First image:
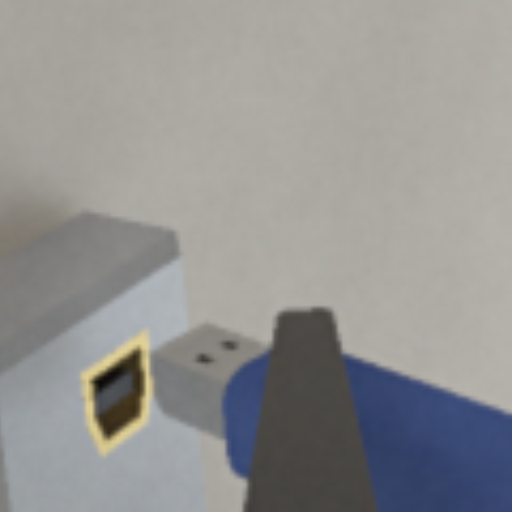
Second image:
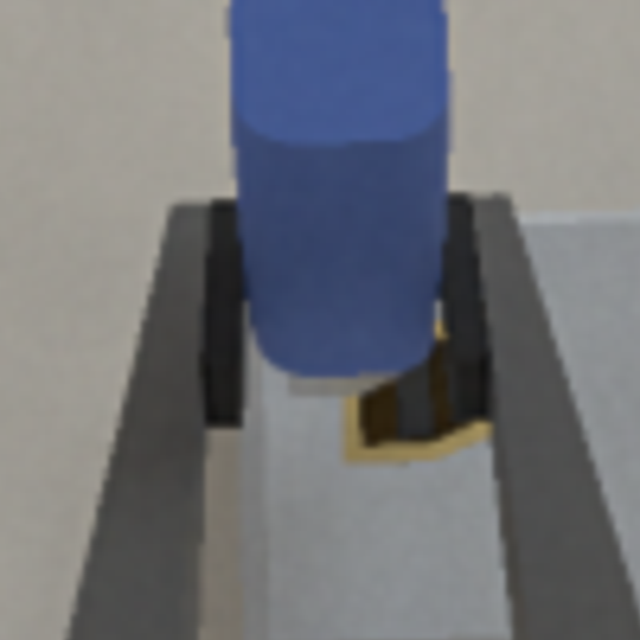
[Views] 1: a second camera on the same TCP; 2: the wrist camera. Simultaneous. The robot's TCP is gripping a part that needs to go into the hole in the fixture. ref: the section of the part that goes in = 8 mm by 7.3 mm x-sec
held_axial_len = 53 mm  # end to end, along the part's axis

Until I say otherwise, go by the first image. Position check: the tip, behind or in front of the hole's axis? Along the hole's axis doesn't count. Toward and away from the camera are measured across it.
in front

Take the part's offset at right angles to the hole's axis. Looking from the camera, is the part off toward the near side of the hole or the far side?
Near side

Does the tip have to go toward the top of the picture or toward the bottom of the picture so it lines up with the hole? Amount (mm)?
4 mm down

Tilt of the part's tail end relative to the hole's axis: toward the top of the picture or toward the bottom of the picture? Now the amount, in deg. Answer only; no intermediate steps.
5° down

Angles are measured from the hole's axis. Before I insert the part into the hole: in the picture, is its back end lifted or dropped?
Dropped

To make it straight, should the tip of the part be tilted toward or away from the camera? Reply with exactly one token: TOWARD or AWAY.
TOWARD

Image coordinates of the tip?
(178, 369)

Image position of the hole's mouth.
(119, 395)

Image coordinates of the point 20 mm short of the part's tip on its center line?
(330, 430)

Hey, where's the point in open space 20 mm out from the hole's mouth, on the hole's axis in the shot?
(283, 440)

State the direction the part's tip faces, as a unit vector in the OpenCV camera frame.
[-0.71, -0.15, 0.69]

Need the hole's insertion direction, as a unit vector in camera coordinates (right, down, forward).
[-0.81, -0.11, 0.57]

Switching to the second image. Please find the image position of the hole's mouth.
(414, 387)

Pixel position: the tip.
(343, 336)

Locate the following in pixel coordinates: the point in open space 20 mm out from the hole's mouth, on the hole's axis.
(415, 250)

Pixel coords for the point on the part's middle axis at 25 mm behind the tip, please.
(341, 212)

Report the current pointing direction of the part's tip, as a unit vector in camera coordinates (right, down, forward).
[0.05, 0.50, 0.86]

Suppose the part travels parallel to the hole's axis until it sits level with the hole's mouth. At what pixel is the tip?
(344, 389)

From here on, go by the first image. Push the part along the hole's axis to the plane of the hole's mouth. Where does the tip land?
(115, 353)

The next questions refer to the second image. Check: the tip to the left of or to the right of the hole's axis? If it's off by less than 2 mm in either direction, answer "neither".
left

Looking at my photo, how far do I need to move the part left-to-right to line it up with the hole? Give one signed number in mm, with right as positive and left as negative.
+5 mm
